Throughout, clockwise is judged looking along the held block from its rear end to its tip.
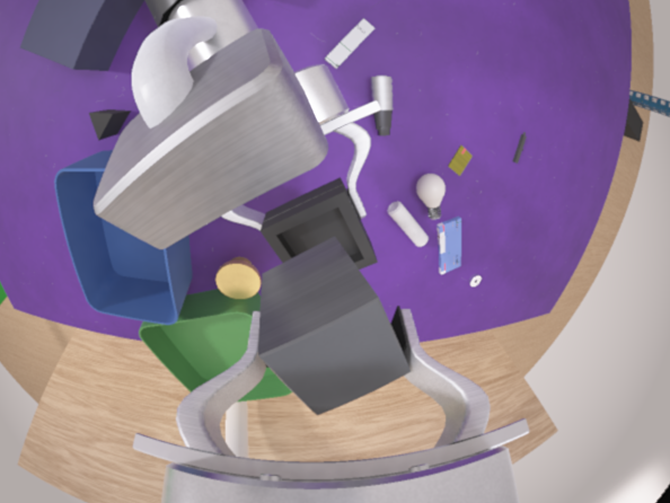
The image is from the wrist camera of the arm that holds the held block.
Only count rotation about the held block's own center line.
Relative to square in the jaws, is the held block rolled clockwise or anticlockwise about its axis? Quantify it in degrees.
26 degrees anticlockwise

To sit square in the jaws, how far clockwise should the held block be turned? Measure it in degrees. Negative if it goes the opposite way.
26
